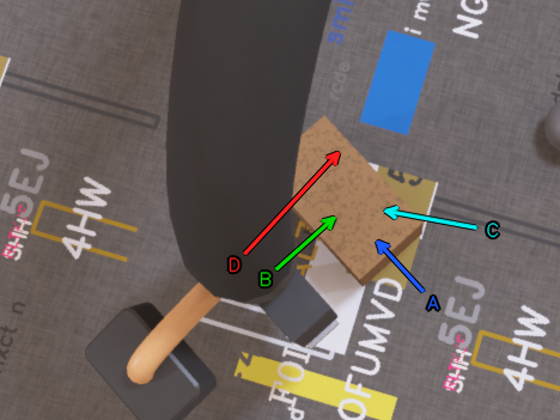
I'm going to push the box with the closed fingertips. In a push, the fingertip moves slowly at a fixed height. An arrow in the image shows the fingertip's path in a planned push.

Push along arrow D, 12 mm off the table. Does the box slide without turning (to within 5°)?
No
